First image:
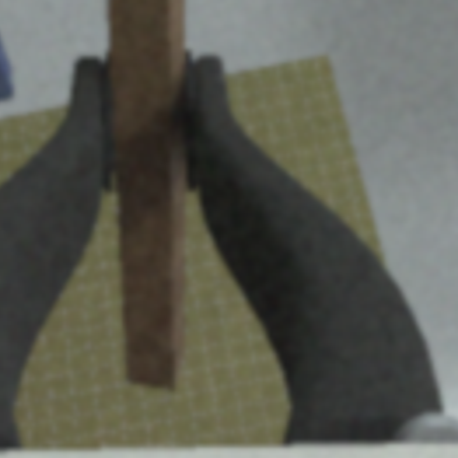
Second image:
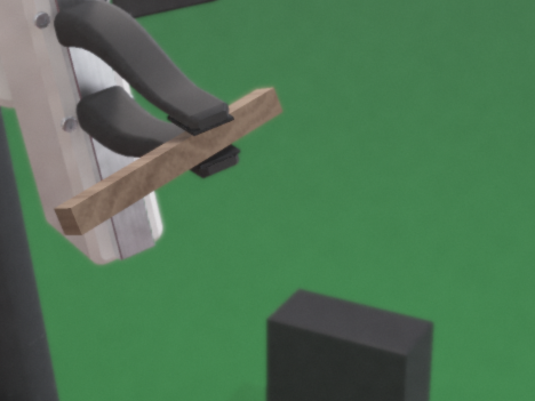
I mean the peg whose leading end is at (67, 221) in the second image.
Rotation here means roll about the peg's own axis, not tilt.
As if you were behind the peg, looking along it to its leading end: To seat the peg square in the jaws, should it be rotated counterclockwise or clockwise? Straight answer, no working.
counterclockwise
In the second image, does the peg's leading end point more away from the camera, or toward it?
toward
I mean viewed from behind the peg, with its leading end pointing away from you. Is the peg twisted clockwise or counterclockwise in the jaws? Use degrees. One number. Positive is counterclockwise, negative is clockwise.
-15
